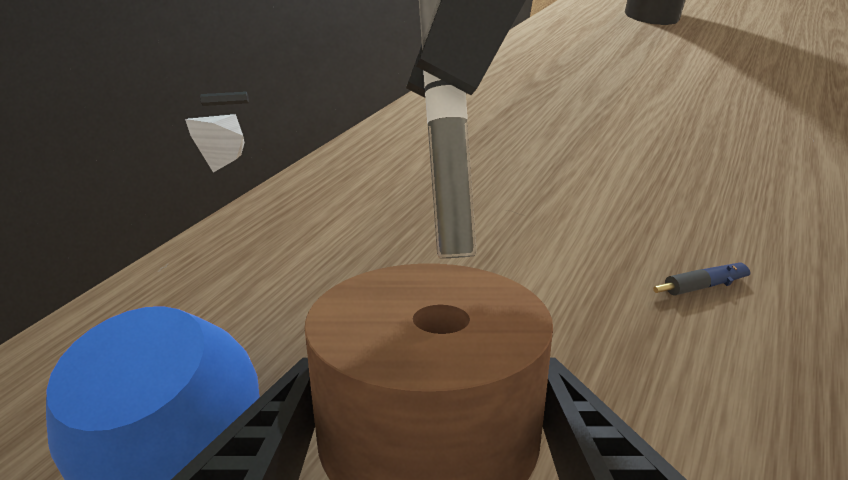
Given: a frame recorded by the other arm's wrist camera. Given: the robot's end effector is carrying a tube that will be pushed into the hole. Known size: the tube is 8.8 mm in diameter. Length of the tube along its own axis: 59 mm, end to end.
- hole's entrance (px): [441, 318]
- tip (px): [457, 257]
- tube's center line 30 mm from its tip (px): [447, 120]
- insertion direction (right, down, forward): [0.00, 0.94, 0.34]
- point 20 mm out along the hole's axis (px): [442, 232]
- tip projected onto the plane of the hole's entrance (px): [455, 308]
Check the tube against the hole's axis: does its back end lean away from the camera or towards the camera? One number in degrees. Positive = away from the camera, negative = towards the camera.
20
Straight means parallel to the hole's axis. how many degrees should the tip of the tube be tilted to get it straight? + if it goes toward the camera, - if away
-20°
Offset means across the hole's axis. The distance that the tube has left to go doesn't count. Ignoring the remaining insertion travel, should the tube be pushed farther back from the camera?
No.
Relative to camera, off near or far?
Far
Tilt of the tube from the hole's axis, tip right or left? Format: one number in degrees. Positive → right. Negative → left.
5
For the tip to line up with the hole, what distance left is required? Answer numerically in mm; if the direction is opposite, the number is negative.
3.2
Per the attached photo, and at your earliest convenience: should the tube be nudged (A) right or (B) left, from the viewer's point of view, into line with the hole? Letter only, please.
B
